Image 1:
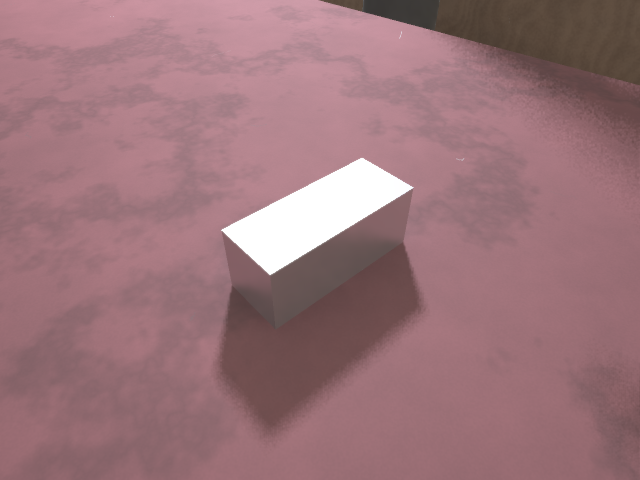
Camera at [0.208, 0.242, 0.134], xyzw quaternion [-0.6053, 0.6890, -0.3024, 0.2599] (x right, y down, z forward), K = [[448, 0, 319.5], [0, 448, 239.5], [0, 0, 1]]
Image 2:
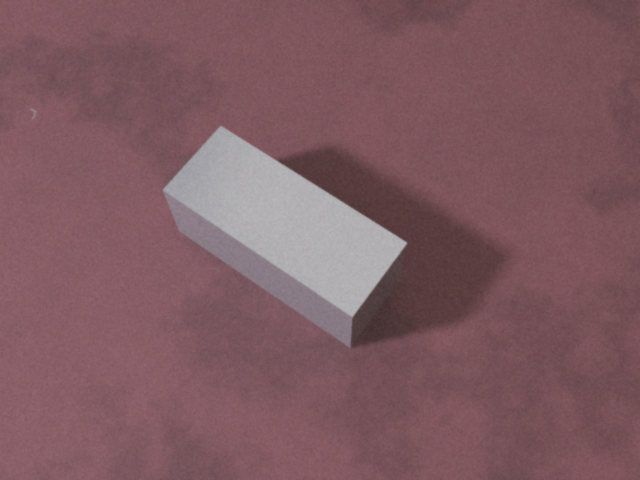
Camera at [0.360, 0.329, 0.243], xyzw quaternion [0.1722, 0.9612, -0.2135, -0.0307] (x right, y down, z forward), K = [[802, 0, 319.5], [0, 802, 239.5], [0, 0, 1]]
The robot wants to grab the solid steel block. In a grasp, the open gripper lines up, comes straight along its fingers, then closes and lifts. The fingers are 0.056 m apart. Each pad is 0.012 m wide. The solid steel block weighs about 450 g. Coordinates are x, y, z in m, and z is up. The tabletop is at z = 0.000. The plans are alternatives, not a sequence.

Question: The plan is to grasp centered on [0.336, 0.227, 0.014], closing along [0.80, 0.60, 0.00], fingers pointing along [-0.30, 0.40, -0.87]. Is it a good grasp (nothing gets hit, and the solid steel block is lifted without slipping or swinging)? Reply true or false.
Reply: true

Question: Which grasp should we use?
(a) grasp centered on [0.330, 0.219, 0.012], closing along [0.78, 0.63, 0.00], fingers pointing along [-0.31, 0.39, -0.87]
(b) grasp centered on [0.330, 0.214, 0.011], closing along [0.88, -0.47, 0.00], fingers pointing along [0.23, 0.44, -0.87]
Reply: (a)

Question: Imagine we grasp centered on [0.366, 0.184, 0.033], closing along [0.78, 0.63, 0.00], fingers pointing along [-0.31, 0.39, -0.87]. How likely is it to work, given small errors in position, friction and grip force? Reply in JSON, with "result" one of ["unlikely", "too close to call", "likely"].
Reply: {"result": "unlikely"}

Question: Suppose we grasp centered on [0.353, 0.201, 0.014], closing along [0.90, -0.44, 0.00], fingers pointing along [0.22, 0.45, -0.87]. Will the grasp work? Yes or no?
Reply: No

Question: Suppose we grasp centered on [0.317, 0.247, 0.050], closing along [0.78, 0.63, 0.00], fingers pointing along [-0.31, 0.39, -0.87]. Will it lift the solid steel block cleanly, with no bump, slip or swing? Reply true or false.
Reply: false

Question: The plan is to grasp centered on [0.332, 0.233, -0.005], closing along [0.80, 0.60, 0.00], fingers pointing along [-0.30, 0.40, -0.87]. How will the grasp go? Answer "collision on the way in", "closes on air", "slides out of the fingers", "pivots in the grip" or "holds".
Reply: collision on the way in
